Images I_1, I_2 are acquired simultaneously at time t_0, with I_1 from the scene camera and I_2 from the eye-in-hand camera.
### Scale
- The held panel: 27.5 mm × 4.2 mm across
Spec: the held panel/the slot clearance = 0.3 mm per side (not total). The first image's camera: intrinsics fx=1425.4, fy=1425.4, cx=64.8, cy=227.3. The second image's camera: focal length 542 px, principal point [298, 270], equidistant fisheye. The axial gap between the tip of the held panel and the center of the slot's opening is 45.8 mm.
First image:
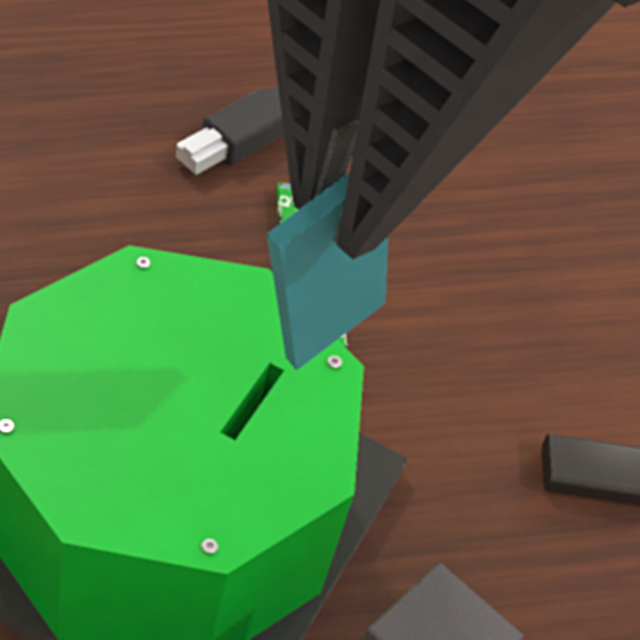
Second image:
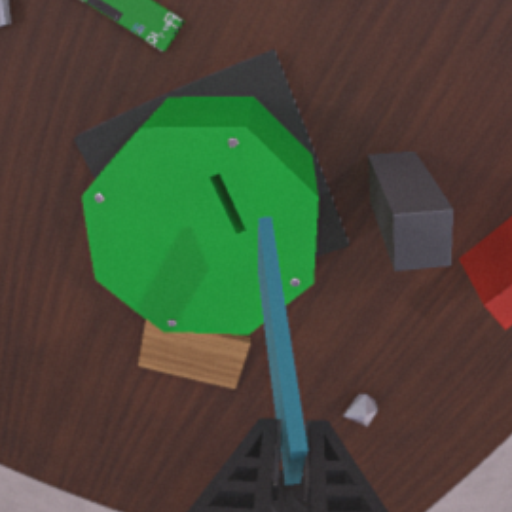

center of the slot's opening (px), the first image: [252, 400]
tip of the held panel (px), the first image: [335, 330]
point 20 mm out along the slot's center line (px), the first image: [262, 357]
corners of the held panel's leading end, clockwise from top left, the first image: [285, 358], [374, 291], [385, 303], [296, 371]
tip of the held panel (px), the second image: [264, 246]
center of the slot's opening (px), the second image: [228, 204]
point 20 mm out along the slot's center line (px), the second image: [223, 225]
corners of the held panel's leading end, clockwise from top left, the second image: [258, 217], [271, 216], [269, 271], [257, 272]
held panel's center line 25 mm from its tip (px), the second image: [272, 306]
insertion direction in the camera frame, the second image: [-0.02, -0.51, 0.86]
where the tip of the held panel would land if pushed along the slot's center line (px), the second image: [267, 193]
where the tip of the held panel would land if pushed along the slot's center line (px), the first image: [306, 434]
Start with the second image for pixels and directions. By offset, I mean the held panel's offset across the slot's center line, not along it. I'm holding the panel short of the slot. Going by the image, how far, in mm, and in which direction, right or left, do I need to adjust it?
16 mm, left
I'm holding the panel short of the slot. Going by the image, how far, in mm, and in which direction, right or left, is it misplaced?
16 mm, right
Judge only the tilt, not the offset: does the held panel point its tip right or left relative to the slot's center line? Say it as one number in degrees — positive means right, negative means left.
-10
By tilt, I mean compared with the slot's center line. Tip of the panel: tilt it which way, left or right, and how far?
10° to the right
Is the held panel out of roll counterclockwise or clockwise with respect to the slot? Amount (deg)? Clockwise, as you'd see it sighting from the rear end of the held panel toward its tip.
clockwise, 22 degrees
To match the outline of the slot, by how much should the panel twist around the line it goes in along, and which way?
Anticlockwise, 22°.
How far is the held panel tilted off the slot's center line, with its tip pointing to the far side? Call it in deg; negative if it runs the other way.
-19
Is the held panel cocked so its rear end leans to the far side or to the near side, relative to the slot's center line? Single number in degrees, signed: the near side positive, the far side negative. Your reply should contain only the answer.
-19
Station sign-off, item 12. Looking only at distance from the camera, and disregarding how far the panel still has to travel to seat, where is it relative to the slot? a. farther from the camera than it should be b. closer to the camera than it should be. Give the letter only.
b
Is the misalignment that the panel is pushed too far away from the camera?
No
